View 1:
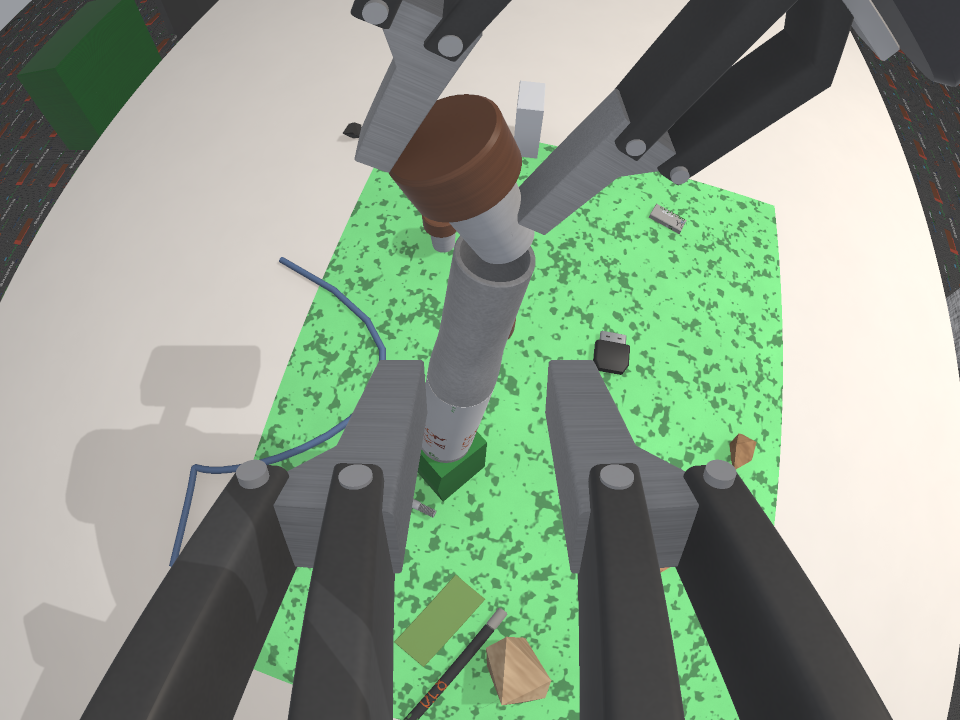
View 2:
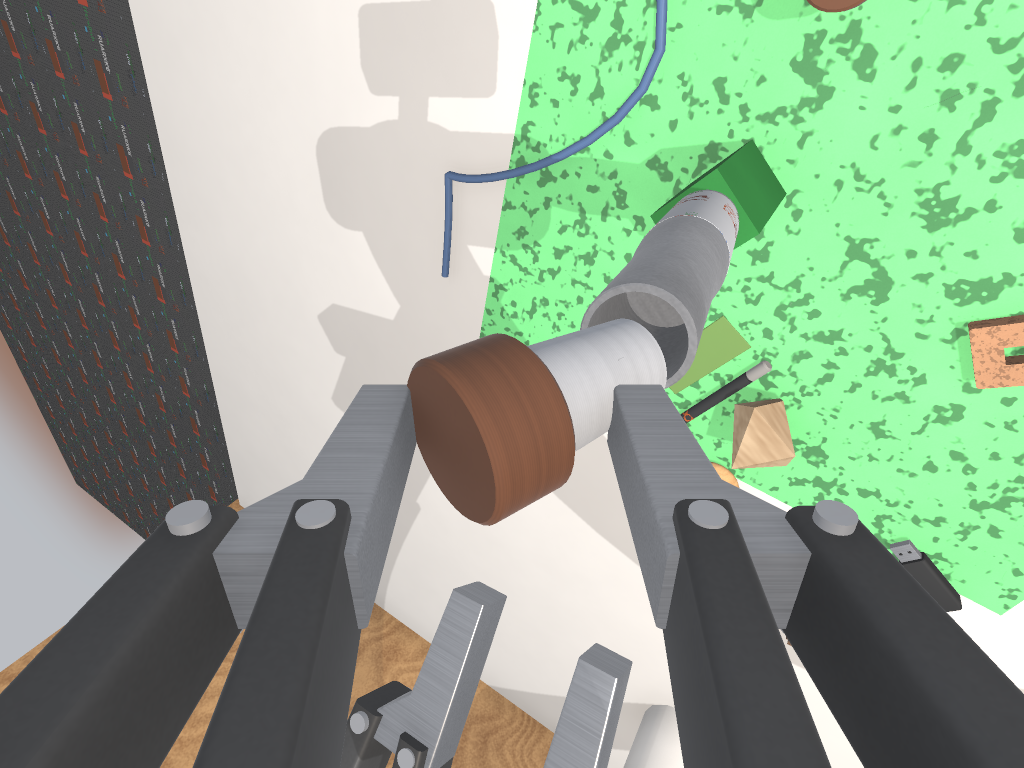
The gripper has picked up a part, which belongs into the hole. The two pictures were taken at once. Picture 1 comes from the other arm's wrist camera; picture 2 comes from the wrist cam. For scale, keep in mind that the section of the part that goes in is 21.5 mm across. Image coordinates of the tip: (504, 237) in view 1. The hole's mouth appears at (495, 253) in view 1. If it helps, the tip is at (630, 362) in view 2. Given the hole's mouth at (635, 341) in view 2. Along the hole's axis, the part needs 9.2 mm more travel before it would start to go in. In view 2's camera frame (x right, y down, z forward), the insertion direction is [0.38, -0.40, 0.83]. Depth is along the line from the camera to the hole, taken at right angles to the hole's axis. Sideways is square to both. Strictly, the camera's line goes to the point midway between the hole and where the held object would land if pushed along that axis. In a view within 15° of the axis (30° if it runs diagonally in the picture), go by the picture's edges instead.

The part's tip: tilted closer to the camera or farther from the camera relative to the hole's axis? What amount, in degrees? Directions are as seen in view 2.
Closer, 18°

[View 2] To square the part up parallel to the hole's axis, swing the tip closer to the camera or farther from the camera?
Farther

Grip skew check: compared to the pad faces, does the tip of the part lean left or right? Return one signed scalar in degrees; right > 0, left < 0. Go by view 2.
53

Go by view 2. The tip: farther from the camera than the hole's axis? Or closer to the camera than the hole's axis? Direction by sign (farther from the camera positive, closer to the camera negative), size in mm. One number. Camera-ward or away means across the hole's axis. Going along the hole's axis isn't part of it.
0.9

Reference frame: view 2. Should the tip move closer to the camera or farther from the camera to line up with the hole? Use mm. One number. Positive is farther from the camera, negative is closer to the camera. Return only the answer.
-0.9

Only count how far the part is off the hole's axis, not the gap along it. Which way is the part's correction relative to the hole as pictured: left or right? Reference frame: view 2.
Left

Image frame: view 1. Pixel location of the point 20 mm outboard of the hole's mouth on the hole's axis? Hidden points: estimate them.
(508, 207)

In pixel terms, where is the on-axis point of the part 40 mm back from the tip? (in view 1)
(446, 145)

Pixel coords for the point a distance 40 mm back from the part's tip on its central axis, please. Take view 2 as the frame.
(467, 436)

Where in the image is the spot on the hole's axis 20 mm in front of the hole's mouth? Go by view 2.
(615, 376)

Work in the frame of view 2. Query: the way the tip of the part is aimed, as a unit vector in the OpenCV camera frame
[0.80, -0.33, 0.50]

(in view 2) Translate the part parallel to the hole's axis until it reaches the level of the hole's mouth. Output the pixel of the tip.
(639, 347)

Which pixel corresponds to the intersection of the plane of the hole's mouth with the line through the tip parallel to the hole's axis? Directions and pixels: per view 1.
(498, 257)
